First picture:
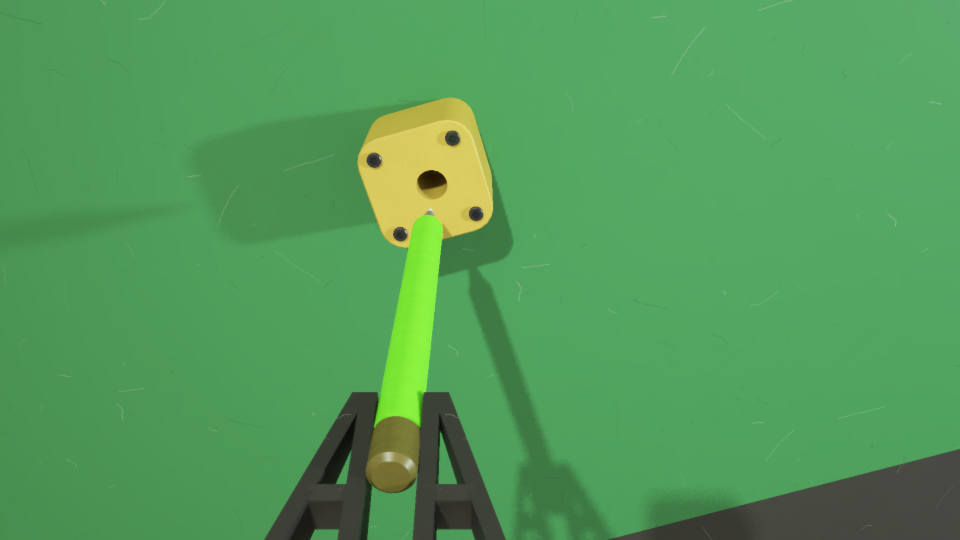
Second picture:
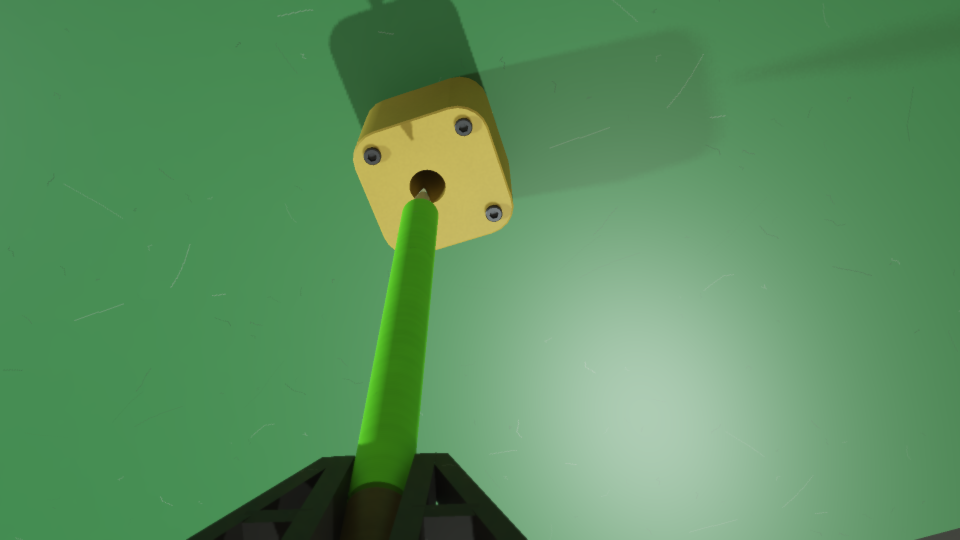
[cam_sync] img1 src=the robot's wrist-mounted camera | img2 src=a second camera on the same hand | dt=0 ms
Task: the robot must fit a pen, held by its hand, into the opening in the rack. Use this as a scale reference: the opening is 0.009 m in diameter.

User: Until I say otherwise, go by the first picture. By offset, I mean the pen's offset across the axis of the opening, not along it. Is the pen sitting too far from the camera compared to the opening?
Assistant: Yes
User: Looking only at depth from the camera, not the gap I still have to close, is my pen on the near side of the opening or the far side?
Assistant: It's on the far side.
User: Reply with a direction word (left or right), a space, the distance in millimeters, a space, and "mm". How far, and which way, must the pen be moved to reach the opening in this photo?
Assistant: left 1 mm
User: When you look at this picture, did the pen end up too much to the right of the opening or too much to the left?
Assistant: right
